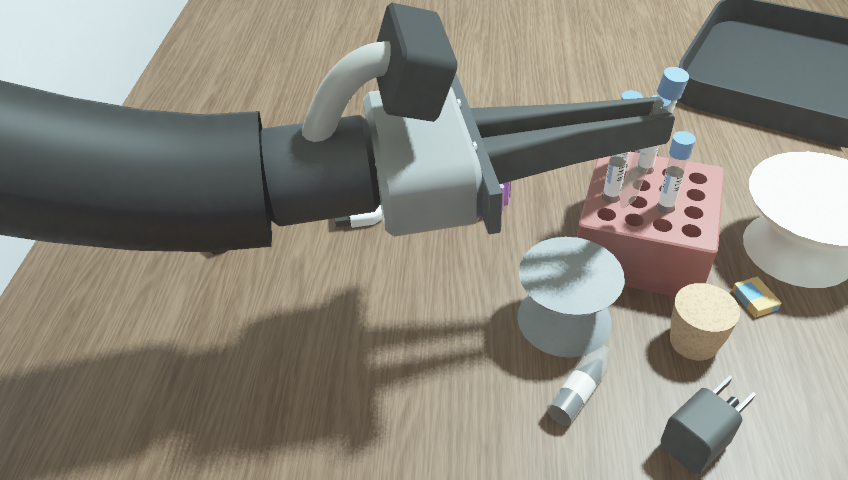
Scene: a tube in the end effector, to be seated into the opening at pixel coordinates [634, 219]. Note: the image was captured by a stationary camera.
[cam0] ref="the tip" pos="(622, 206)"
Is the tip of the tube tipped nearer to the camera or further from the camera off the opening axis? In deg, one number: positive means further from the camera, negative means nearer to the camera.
+2
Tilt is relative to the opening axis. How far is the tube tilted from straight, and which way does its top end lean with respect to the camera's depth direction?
2 degrees, top end toward the camera
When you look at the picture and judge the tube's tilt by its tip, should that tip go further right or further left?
The tip should go further right.
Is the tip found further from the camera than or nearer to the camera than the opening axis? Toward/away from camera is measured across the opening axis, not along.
nearer
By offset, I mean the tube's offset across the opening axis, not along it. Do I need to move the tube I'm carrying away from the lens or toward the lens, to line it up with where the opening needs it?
I need to move it away from the lens.
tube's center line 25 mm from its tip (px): (636, 174)
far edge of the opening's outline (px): (635, 213)
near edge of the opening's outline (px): (632, 226)
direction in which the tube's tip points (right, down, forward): [-0.06, 0.64, 0.77]
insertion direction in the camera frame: [0.05, 0.70, 0.71]
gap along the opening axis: 11.7 mm
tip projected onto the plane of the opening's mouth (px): (619, 221)
